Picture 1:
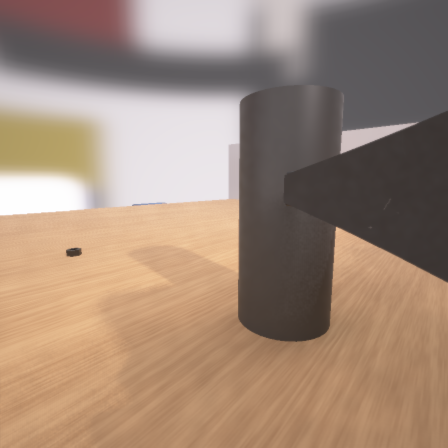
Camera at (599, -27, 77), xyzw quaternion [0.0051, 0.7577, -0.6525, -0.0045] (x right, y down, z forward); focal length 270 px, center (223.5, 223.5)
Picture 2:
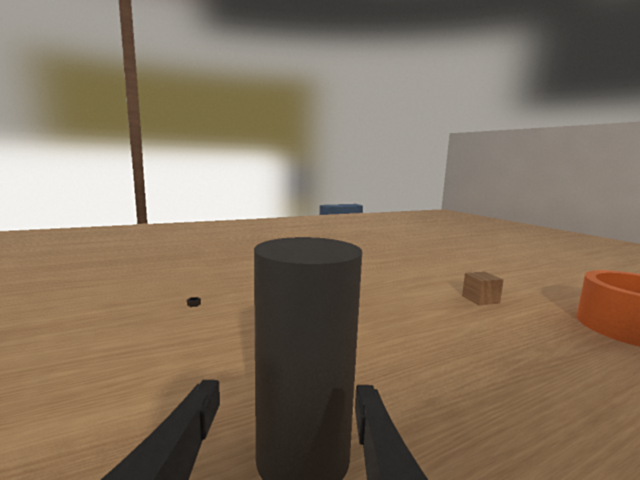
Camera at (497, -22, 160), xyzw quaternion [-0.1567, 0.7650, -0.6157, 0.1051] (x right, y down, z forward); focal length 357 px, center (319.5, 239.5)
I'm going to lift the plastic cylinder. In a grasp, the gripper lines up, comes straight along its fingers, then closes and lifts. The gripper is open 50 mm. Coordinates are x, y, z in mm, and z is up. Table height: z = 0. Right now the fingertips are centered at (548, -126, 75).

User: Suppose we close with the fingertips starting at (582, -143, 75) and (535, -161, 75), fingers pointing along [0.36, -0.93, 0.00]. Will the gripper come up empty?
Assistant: Yes
